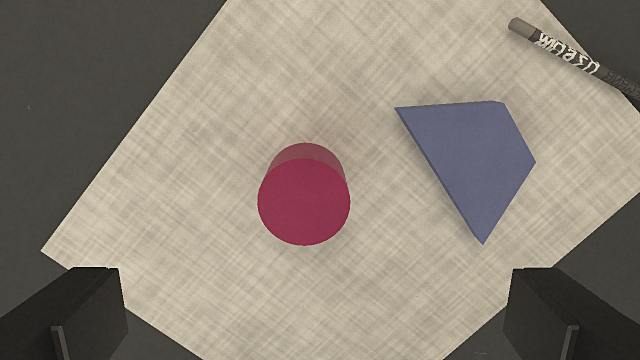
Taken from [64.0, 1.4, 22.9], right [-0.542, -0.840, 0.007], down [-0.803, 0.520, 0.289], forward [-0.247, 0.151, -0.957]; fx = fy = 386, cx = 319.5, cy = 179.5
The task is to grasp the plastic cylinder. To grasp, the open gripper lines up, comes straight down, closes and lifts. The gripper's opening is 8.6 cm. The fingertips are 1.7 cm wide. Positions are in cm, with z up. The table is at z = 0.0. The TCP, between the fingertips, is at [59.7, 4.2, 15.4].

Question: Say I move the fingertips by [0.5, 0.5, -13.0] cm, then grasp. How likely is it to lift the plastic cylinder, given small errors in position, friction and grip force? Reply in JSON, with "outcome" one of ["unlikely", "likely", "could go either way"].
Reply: {"outcome": "could go either way"}

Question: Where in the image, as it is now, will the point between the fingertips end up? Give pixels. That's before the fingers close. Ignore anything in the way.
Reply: [304, 157]
